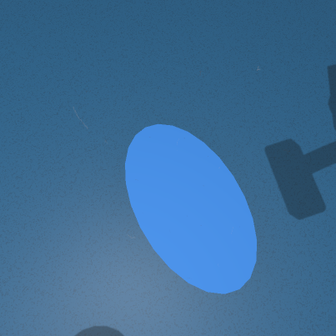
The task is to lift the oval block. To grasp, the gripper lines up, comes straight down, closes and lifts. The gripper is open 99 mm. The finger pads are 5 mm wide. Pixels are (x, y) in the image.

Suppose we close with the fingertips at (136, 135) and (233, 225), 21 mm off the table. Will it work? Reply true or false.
false
